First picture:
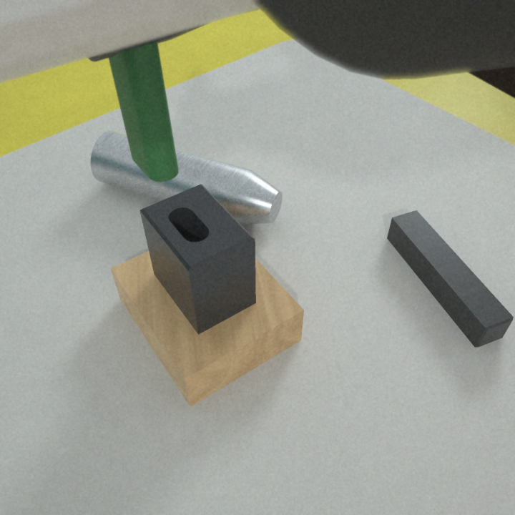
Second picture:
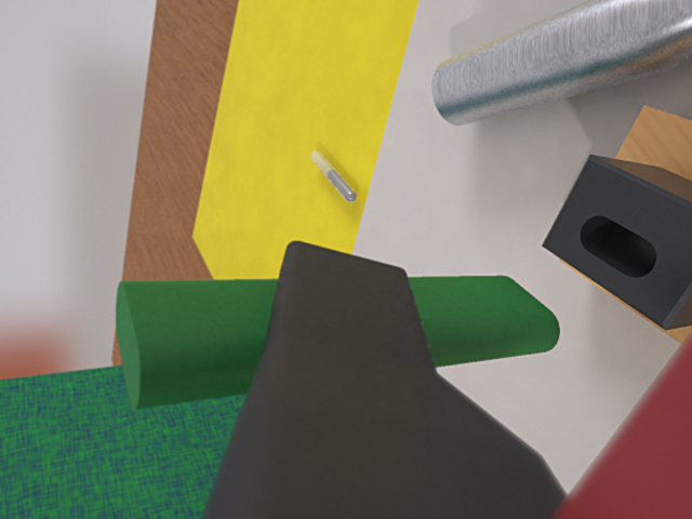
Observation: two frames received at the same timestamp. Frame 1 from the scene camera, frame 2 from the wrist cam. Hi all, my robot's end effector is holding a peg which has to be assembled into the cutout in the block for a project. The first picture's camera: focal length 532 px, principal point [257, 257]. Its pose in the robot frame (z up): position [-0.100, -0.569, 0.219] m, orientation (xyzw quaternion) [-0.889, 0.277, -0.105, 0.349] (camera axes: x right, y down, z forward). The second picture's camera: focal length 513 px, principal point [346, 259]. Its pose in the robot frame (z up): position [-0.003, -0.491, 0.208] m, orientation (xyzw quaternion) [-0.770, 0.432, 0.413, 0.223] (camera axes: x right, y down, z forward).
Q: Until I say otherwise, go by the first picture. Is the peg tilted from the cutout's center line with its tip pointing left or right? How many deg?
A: 0.9° right
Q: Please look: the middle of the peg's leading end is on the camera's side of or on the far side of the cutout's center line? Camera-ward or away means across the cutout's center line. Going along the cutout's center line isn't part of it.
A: Camera's side
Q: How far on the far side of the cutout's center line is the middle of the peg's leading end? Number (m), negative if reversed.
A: -0.0118
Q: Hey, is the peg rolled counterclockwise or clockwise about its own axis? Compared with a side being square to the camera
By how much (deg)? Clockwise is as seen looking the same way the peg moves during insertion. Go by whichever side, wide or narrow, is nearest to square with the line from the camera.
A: 19.9° counterclockwise
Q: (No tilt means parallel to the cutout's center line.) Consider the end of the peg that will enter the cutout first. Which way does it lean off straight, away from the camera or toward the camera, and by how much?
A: Toward the camera, 2.1°
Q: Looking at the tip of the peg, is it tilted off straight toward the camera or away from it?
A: Toward
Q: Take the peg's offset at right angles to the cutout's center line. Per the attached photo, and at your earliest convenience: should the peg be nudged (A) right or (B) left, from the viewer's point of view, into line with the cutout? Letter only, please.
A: A
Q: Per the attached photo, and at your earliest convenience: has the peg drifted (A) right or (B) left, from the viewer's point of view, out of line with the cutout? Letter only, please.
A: B
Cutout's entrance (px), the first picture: [188, 224]
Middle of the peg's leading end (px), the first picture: [154, 163]
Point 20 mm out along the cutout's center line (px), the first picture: [182, 183]
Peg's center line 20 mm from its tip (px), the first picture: [143, 106]
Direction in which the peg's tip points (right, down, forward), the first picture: [0.03, 0.70, 0.71]
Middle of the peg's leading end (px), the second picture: [520, 312]
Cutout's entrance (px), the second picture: [615, 245]
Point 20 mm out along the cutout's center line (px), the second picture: [570, 245]
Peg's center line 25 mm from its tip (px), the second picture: [432, 318]
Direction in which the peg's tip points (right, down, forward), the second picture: [0.85, 0.01, 0.53]
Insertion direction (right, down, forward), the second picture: [0.83, -0.01, 0.56]
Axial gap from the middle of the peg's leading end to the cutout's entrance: 0.0389 m
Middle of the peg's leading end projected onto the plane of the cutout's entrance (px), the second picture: [617, 301]
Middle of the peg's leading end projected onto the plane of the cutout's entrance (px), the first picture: [170, 249]
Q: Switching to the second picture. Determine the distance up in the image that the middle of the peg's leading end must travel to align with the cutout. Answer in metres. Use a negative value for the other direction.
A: +0.0143
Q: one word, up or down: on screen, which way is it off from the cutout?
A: down
